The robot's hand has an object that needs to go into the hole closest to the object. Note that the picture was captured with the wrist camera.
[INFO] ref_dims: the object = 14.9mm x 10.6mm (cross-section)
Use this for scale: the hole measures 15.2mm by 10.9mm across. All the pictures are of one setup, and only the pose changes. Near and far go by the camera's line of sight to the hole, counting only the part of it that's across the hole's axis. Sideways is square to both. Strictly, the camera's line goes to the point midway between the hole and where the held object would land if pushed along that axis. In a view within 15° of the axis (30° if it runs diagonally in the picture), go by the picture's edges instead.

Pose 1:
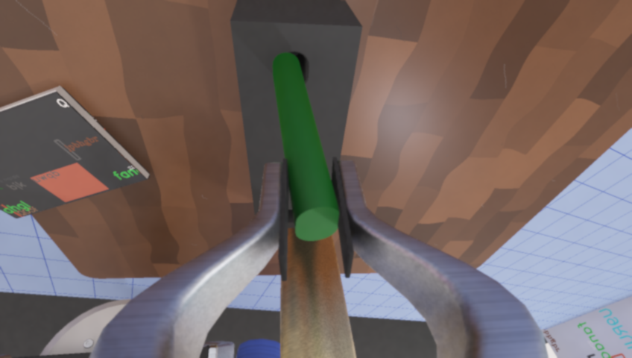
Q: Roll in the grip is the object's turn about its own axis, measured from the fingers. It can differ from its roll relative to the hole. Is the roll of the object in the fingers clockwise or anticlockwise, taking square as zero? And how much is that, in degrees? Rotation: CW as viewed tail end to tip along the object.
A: clockwise, 3.3 degrees
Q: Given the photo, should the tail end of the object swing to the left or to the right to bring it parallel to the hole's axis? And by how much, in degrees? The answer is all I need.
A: left, 3.9 degrees
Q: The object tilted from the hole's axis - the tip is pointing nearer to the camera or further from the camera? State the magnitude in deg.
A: nearer, 4.9 degrees
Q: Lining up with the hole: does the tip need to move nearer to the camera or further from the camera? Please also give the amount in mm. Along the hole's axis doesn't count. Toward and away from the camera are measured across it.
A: further, 3 mm
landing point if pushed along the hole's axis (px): [285, 65]
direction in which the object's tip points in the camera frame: [-0.17, -0.75, 0.64]

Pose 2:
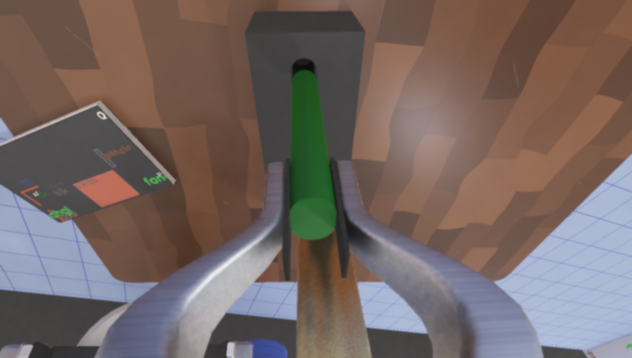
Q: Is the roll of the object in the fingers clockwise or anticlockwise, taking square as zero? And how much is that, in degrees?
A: 0.0 degrees
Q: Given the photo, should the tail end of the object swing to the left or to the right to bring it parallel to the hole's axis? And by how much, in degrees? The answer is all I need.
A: 0.0 degrees
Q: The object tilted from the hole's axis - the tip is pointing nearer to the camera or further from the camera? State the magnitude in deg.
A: 0.0 degrees
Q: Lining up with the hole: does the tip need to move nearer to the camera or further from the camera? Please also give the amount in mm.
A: 0 mm
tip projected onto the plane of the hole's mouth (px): [304, 76]
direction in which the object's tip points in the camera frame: [-0.06, -0.66, 0.75]

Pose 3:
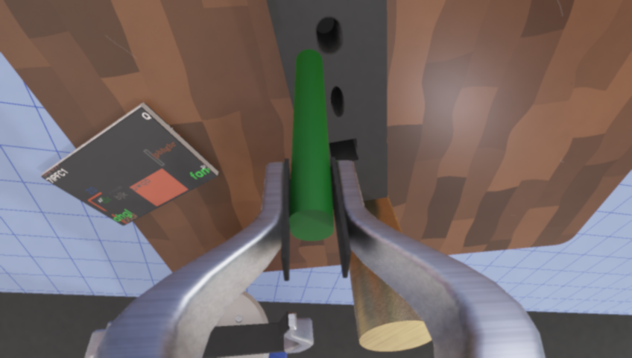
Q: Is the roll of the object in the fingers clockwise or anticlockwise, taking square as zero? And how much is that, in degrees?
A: anticlockwise, 3.8 degrees
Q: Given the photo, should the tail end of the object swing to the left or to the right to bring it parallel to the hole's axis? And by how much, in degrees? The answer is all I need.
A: right, 3.8 degrees
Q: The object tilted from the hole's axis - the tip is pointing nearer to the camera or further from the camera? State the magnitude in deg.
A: nearer, 8.5 degrees
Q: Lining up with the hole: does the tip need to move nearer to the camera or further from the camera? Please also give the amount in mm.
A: nearer, 3 mm
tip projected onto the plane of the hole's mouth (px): [307, 48]
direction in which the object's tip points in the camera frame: [-0.02, -0.77, 0.63]

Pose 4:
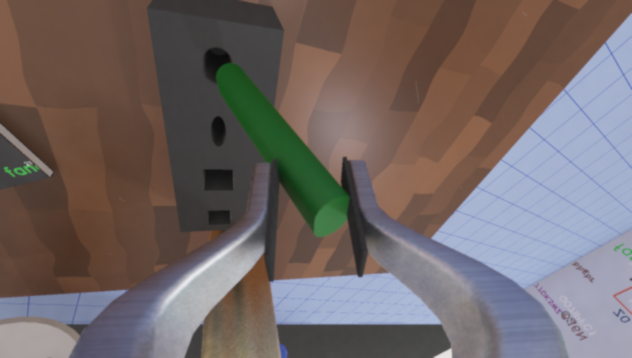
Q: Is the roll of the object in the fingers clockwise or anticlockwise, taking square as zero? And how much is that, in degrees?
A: clockwise, 1.7 degrees
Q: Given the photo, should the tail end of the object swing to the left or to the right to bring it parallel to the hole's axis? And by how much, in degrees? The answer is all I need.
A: left, 18.0 degrees
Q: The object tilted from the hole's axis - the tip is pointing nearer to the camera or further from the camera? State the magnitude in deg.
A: nearer, 0.6 degrees
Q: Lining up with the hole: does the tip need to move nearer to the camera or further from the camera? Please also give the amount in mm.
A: further, 1 mm
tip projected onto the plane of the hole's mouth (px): [230, 65]
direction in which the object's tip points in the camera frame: [-0.51, -0.65, 0.57]

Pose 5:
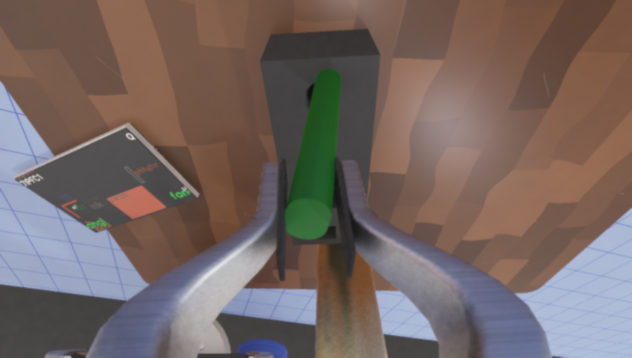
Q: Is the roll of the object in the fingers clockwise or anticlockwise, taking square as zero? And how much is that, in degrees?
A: clockwise, 11.2 degrees
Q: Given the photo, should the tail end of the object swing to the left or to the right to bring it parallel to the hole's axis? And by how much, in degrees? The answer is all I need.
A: right, 5.5 degrees
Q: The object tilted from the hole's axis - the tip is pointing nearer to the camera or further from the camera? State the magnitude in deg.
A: nearer, 0.3 degrees
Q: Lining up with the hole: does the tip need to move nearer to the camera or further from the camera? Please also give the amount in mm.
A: further, 9 mm
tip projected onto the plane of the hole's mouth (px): [327, 80]
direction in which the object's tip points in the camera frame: [0.10, -0.67, 0.73]

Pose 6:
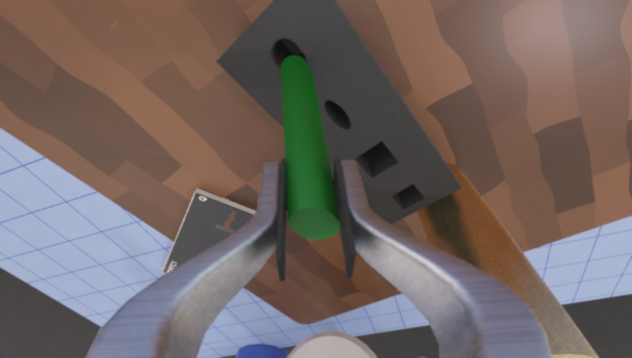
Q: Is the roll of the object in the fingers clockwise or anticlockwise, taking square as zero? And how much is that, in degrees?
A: anticlockwise, 30.3 degrees
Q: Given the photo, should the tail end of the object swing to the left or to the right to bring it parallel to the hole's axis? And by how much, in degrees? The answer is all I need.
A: left, 8.4 degrees
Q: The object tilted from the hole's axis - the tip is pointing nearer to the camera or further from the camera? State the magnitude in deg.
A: nearer, 9.0 degrees
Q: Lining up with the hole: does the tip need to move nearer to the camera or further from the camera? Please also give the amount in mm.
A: nearer, 3 mm
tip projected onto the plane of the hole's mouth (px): [297, 69]
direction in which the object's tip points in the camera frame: [-0.10, -0.75, 0.66]

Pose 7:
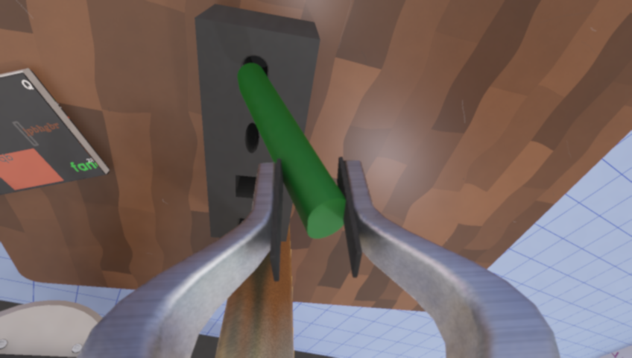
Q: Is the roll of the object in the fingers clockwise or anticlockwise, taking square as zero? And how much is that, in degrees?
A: clockwise, 1.4 degrees
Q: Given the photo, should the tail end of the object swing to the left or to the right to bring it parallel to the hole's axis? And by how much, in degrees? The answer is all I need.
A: left, 21.1 degrees
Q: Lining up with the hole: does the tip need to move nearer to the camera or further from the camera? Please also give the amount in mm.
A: further, 2 mm
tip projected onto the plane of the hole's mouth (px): [255, 70]
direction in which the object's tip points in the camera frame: [-0.39, -0.67, 0.63]

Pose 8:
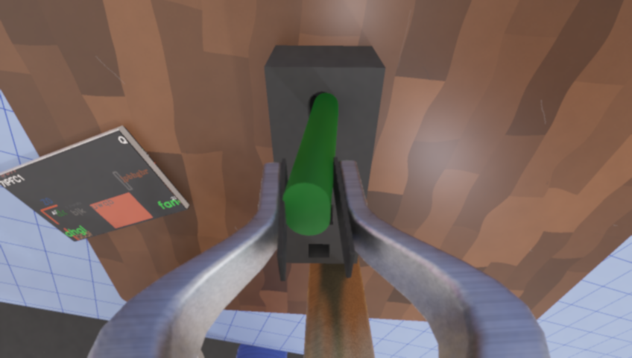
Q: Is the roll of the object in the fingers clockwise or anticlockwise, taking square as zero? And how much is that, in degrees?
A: anticlockwise, 1.7 degrees
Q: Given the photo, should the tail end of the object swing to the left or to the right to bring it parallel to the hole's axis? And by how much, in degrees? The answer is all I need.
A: right, 4.4 degrees
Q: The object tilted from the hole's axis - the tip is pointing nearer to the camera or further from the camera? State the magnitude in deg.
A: further, 5.8 degrees
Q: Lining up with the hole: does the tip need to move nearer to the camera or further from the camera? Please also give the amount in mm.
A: further, 1 mm
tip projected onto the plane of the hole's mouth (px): [326, 108]
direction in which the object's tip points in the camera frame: [0.09, -0.52, 0.85]
